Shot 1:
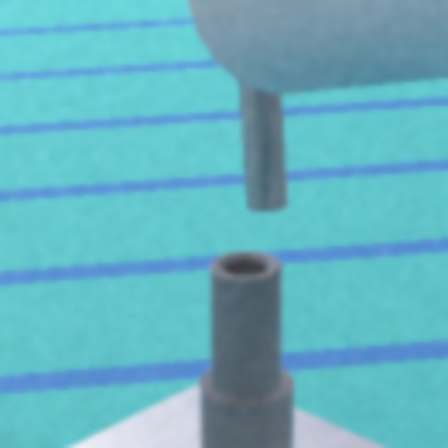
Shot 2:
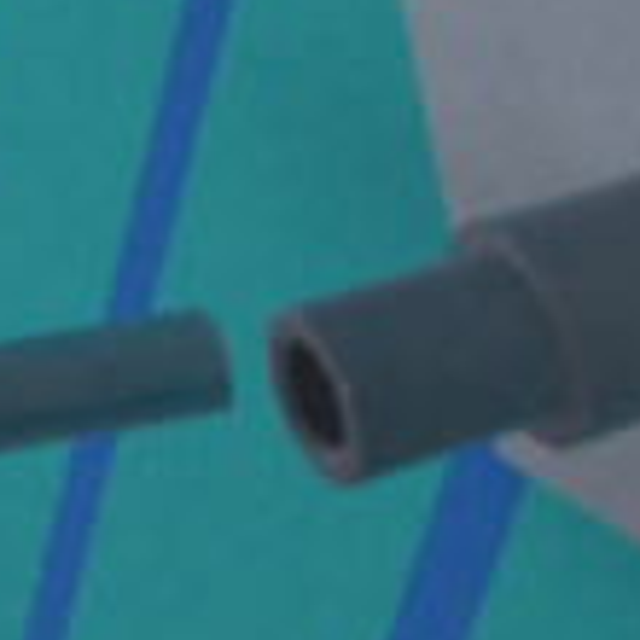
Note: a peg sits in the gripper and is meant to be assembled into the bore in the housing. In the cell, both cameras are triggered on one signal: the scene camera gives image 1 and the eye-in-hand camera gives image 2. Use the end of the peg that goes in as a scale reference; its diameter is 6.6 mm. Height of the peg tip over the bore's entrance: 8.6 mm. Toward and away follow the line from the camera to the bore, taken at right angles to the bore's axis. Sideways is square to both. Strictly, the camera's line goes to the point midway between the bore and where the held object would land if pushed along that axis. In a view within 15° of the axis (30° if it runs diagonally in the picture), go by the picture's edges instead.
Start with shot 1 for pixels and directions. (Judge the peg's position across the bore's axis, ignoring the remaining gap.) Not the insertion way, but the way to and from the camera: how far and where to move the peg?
3.1 mm closer to the camera
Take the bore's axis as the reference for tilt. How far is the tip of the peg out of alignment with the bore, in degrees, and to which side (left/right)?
3 degrees, right
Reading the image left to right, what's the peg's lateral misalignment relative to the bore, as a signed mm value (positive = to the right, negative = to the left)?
+3.4 mm
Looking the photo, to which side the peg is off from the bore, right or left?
Right
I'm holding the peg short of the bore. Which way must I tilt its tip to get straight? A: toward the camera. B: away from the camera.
B
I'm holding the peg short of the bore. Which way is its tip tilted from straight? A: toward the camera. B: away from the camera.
A
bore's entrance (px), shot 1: (245,264)
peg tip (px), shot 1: (267,206)
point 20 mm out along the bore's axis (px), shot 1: (245,144)
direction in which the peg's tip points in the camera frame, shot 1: [0.08, 0.94, 0.34]
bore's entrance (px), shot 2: (309,397)
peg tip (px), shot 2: (211,359)
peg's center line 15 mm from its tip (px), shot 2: (36,390)
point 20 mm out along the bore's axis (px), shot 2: (96,466)
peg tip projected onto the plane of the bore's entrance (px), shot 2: (299,332)
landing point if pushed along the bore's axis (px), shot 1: (267,256)
